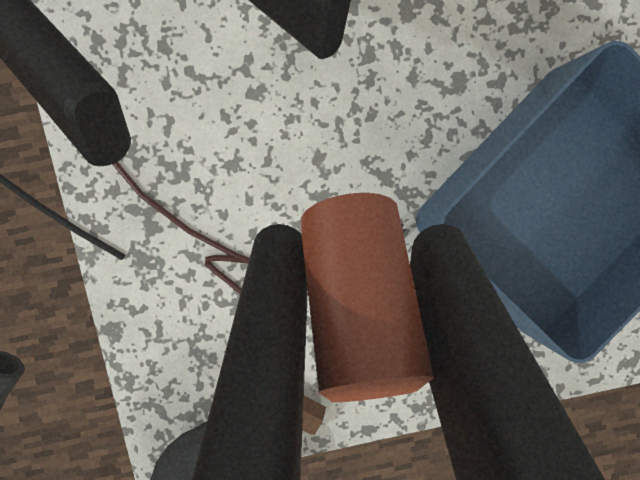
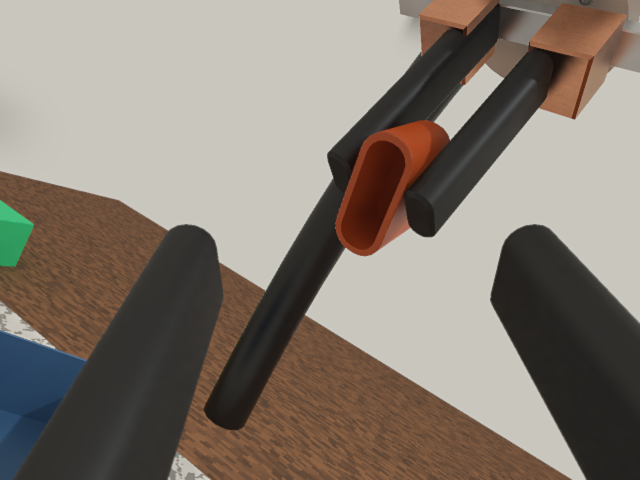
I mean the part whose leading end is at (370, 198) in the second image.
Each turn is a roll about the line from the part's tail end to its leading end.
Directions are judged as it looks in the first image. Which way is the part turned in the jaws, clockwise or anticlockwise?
anticlockwise

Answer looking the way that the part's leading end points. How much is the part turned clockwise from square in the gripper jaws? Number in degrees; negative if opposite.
-6

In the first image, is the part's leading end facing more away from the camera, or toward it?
away

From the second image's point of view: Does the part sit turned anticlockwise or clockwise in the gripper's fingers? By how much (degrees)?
clockwise, 6°
